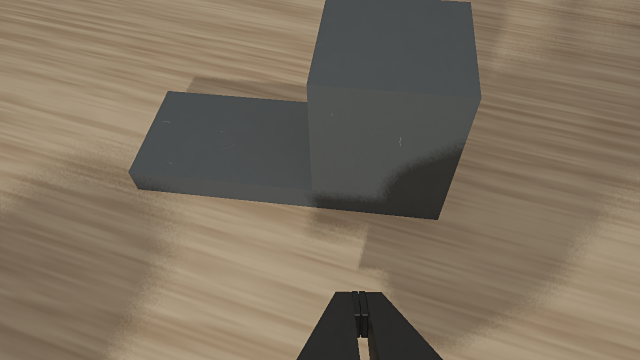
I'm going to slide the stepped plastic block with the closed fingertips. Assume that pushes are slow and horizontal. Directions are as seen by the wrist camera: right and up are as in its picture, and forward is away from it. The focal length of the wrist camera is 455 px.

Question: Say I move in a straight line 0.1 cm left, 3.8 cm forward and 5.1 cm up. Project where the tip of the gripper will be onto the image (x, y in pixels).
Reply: (349, 162)

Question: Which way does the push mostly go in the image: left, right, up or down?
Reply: up

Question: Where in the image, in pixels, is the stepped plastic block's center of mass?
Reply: (349, 120)

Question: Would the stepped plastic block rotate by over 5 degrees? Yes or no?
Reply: No
